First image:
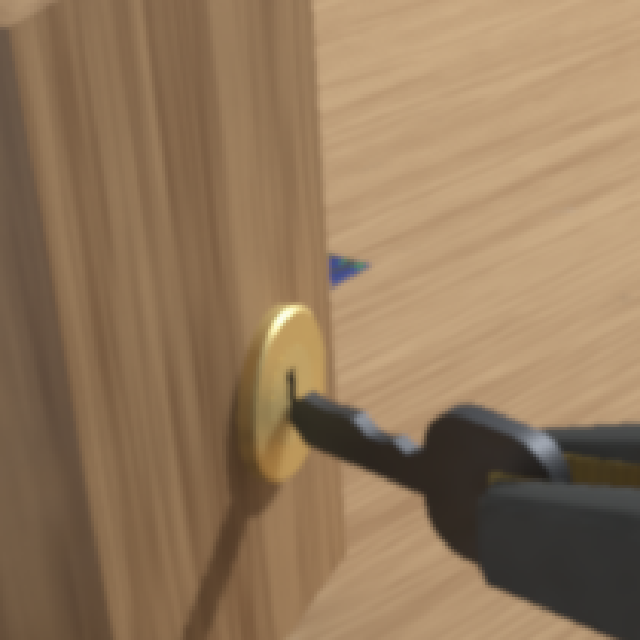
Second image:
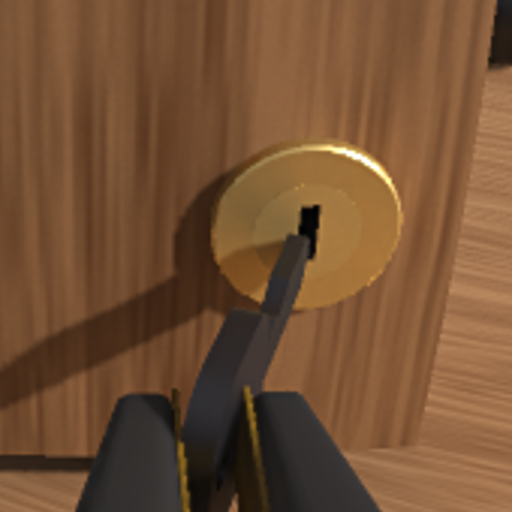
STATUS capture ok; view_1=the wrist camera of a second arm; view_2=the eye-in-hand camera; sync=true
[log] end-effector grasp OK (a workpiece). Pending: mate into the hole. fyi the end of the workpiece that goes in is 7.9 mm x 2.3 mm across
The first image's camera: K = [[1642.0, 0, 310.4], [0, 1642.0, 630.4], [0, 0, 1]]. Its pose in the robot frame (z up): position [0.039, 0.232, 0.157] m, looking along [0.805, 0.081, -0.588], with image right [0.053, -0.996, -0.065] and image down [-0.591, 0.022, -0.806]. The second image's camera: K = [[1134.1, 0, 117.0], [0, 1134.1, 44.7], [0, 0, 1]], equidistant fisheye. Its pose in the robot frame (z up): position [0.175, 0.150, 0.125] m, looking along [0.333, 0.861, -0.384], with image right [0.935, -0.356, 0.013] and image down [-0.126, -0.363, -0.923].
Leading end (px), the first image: [293, 410]
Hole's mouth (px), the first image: [292, 395]
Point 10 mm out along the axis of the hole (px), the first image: [359, 405]
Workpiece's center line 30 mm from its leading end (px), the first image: [461, 480]
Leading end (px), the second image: [299, 247]
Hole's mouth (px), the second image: [307, 233]
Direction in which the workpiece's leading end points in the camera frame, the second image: [0.34, -0.36, 0.87]
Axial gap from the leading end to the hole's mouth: 1 mm
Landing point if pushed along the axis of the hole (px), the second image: [299, 244]
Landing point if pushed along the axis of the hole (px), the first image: [290, 409]
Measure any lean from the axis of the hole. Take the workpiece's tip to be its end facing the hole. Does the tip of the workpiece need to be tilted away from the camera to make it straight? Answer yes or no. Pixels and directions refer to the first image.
no
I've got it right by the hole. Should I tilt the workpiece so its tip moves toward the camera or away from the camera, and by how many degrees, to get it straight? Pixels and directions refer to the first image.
Tip toward the camera, 18°
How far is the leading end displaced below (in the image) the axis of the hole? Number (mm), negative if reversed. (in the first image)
2
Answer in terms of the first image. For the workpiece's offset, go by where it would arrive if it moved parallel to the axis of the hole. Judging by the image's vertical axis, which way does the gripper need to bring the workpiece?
Up
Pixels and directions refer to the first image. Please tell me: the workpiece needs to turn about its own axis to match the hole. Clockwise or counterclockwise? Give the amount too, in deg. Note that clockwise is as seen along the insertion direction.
0 degrees
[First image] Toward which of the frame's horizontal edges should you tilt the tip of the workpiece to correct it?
Toward the bottom edge
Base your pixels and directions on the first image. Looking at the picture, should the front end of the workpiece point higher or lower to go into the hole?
lower
